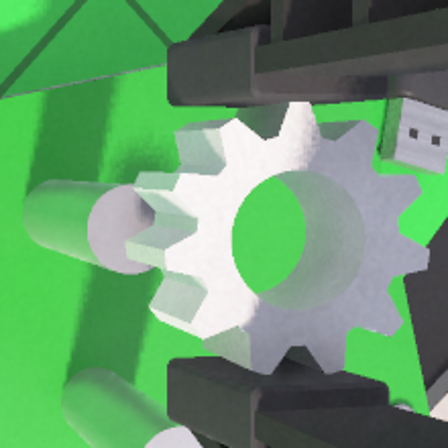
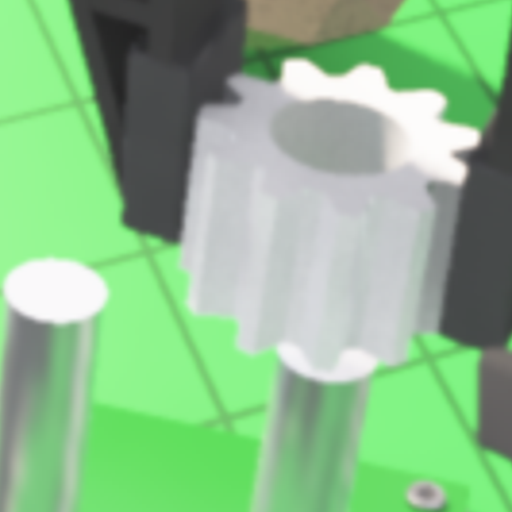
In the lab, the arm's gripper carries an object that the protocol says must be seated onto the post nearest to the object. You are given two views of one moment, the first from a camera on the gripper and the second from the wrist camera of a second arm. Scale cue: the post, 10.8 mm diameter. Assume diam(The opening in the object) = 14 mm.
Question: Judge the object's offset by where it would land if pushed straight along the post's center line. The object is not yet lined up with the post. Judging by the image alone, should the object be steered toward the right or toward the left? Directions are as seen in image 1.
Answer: Toward the left
